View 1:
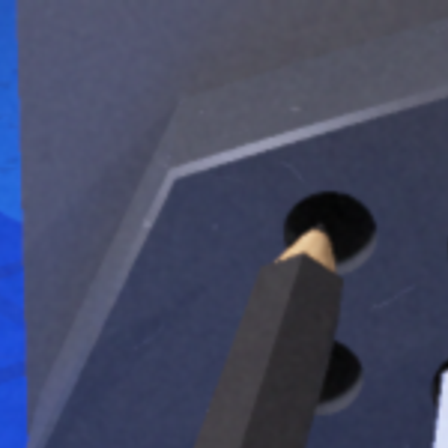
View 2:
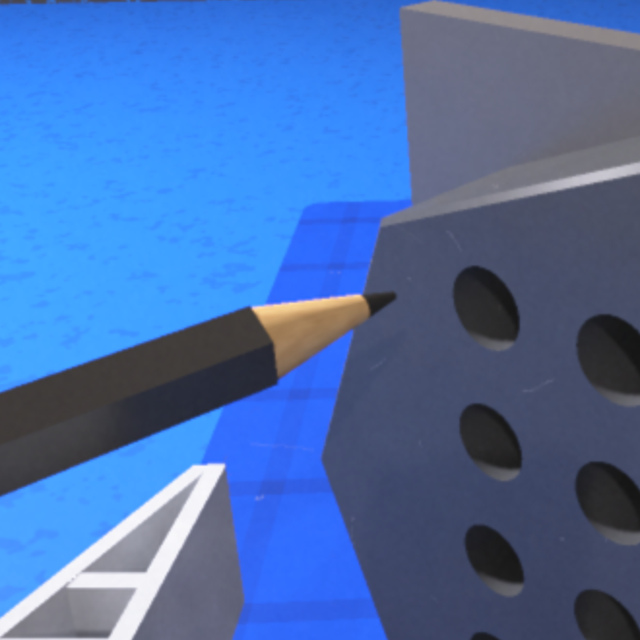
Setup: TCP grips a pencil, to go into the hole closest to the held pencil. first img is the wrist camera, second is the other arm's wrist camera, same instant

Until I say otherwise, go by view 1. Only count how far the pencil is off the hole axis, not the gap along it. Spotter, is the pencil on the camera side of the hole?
Yes
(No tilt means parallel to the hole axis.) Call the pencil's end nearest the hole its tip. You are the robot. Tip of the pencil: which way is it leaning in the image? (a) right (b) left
a
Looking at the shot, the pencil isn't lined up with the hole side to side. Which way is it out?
Left
